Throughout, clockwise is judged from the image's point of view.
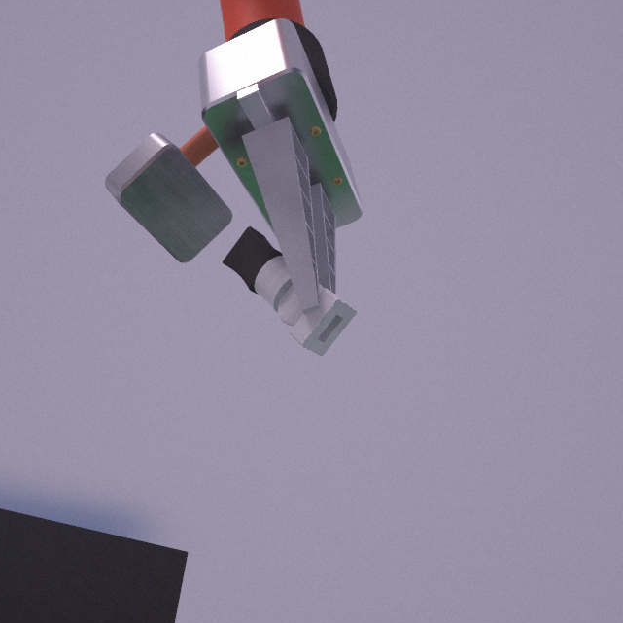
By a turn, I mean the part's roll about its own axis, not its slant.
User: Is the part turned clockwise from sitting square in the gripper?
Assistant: no

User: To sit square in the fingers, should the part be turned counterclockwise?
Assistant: no
